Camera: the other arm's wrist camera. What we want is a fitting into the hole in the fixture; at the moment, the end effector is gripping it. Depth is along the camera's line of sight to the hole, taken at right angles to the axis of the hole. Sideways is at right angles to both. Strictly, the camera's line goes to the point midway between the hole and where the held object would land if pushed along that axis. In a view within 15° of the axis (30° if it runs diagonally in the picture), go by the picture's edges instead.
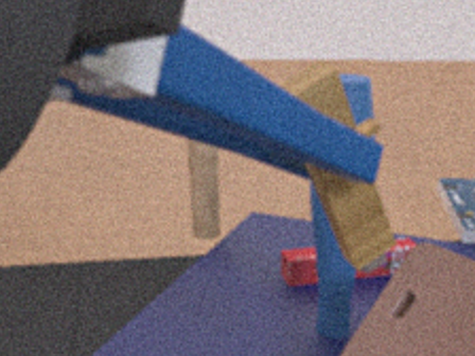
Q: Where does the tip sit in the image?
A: (375, 264)
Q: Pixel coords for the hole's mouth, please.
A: (404, 305)
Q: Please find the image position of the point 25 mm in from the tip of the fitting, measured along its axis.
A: (356, 215)
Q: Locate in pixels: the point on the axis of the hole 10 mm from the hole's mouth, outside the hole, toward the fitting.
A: (394, 294)
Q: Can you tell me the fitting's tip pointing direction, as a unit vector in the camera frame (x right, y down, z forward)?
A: [0.32, 0.63, 0.71]
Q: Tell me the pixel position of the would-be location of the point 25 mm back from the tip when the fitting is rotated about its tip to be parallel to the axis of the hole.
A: (345, 230)
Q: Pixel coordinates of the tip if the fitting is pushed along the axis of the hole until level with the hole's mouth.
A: (404, 299)
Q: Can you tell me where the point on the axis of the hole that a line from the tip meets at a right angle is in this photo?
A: (374, 271)
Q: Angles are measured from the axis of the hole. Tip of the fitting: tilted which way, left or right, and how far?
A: 14° to the left
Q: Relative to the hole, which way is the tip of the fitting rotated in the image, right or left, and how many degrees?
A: Left, 14 degrees
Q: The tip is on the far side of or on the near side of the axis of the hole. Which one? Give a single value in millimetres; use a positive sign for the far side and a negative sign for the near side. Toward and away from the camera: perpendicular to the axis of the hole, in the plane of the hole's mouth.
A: 2.3
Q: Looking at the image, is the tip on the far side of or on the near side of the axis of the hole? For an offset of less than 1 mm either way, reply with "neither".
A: far side
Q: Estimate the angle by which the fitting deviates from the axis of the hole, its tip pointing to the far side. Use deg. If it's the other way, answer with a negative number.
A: -6
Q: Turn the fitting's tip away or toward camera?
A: away
